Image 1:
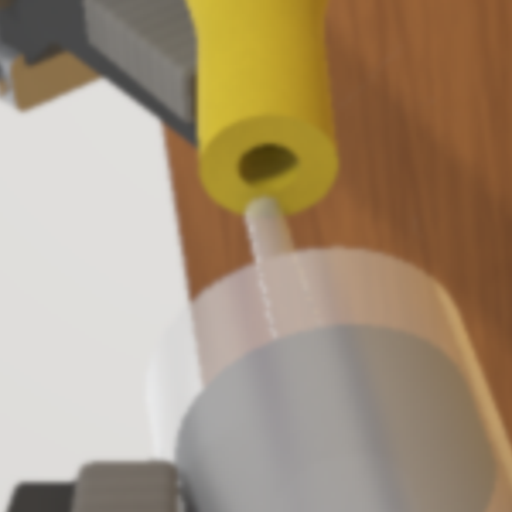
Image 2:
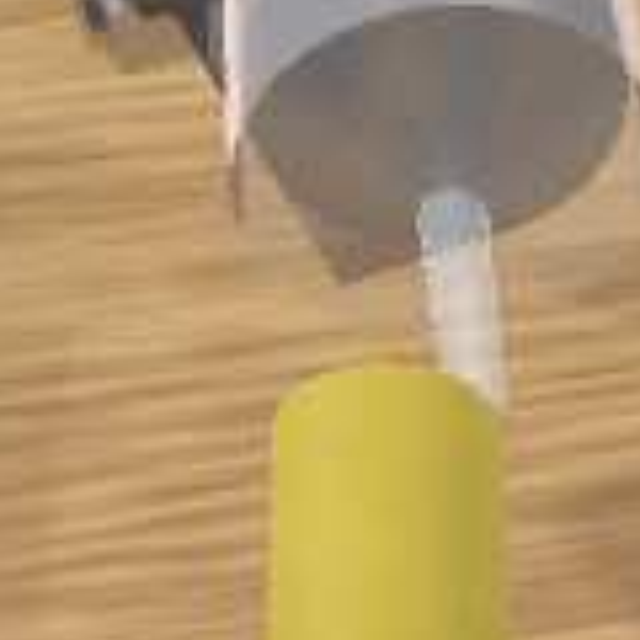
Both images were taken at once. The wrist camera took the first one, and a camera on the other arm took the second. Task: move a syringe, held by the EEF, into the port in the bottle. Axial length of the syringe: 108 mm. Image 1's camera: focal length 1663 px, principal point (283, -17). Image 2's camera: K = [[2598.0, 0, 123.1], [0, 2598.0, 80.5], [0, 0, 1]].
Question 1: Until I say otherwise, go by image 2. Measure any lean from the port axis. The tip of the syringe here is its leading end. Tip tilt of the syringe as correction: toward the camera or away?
As correction, the tip should be tilted 8° away from the camera.
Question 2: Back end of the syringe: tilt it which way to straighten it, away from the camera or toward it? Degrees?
Toward the camera, 8°
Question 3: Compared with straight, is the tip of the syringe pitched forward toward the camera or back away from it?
The tip is pitched forward toward the camera.
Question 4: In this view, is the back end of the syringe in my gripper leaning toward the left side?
Yes
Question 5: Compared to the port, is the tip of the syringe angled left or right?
Right.
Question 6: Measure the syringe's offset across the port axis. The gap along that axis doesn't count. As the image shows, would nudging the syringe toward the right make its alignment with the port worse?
Yes
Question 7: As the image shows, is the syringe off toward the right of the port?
Yes
